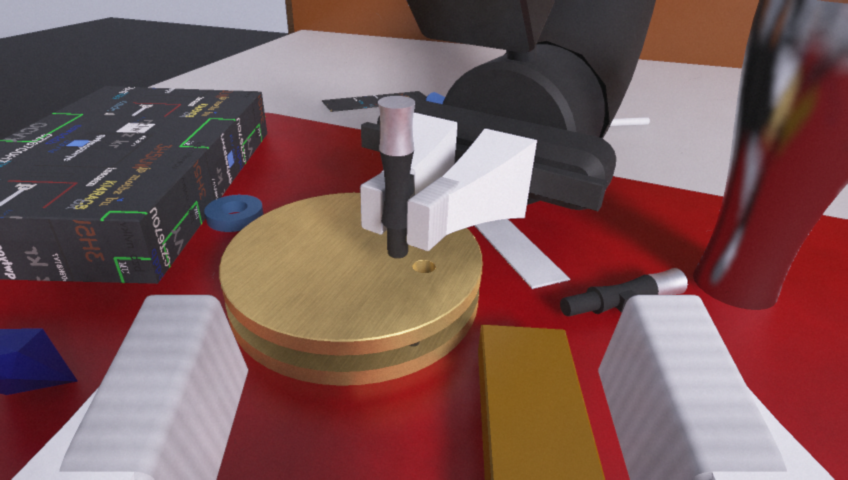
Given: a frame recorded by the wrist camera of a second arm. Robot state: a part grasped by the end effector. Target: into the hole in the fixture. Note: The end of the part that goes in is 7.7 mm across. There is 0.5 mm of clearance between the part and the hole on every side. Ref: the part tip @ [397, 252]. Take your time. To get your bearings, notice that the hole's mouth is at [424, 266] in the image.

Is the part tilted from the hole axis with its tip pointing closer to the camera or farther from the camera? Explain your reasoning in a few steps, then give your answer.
If it were straight, the part would be seen about 56° from end-on
It's seen about 54° from end-on
Its top leans 56 - 54 = 2° closer to the camera, so its tip points farther from the camera
Answer: farther
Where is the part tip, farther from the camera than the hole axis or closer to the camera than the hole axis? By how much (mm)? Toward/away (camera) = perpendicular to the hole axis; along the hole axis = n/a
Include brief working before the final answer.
Tip at [397, 252], hole at [424, 266]
Gap along the axis ≈ 10.4 mm
Pushed straight in, it lands at [397, 275]
Its miss has a component of 9.6 px closer to the camera
Scale that way ≈ 1.53 px/mm
Offset = 9.6 / 1.53 = 6.3 mm
Answer: 6.3 mm closer
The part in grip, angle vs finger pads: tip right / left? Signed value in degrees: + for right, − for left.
-1
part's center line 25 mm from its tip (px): [397, 193]
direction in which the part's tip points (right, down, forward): [-0.02, 0.83, 0.56]
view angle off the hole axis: 55°
